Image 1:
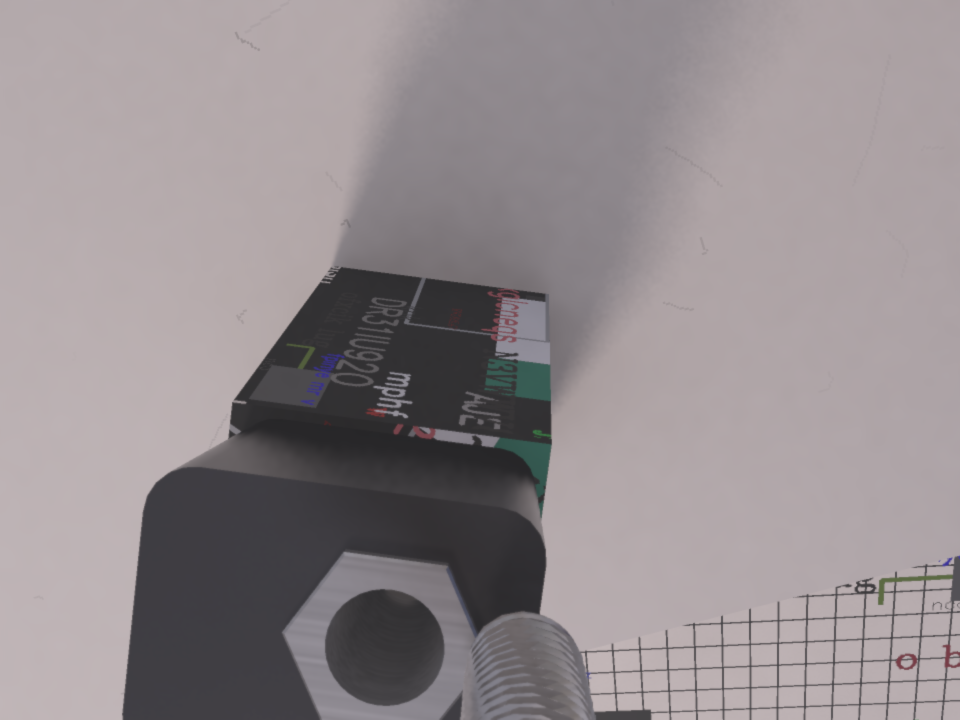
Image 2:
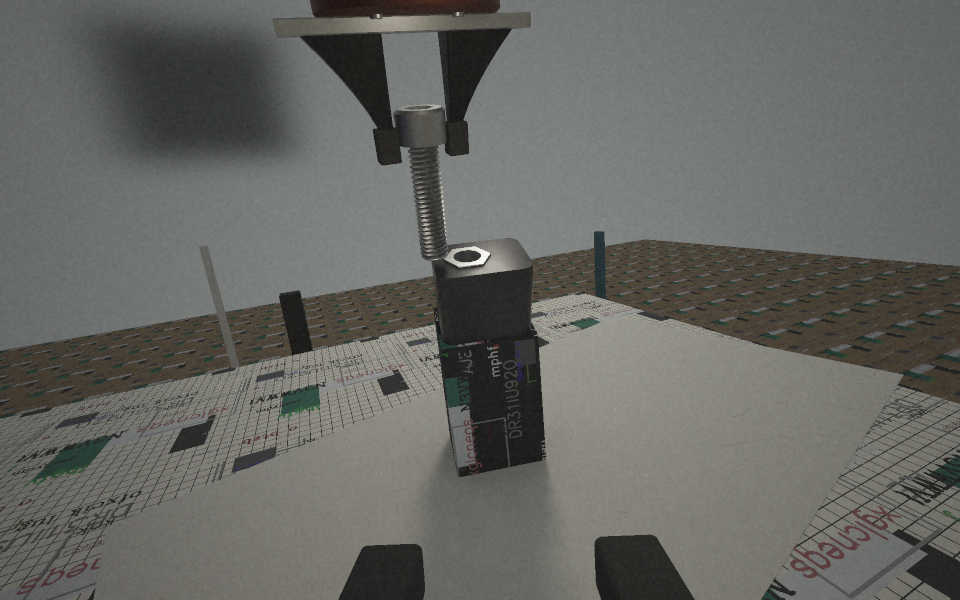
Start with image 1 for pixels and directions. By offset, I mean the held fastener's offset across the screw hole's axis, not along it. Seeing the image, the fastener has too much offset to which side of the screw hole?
The right
